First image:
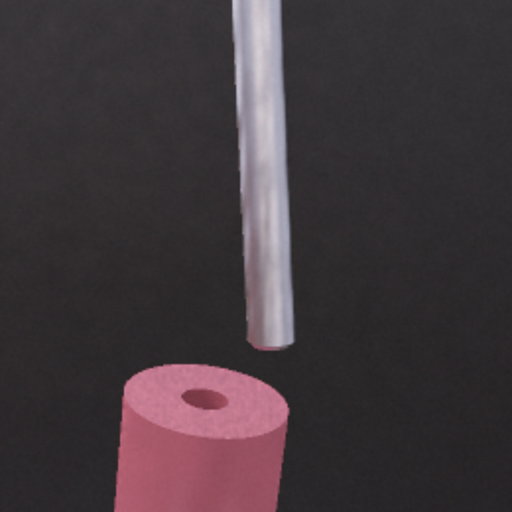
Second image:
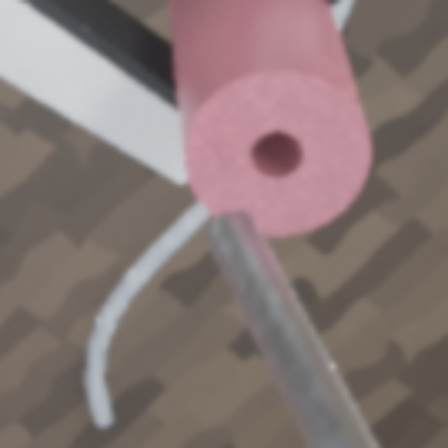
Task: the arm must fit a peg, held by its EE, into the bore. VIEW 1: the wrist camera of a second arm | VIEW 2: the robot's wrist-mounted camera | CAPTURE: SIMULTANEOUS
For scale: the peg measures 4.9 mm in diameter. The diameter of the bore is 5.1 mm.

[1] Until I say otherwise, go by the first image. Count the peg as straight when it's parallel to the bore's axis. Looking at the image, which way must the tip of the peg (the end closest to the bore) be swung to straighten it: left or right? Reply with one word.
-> left
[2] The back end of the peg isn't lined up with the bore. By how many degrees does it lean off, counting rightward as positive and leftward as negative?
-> -8°
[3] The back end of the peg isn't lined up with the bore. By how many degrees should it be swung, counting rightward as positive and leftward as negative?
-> +8°
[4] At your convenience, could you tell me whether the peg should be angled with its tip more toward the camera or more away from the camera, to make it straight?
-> Away
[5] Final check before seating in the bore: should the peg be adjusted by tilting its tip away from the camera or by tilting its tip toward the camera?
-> It should be adjusted by tilting its tip 8° away from the camera.
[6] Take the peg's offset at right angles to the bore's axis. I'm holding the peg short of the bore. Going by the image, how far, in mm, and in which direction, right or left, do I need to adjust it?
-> 6.3 mm, left
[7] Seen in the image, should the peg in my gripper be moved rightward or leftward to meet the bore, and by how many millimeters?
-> Leftward, 6.3 mm
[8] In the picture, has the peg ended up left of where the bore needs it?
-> No
